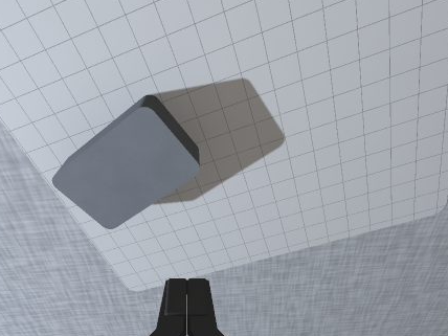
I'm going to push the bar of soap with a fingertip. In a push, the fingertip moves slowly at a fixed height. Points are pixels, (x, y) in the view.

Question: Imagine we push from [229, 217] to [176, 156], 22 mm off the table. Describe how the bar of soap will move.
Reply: It slides, and turns counterclockwise by about 25° (seen from above).
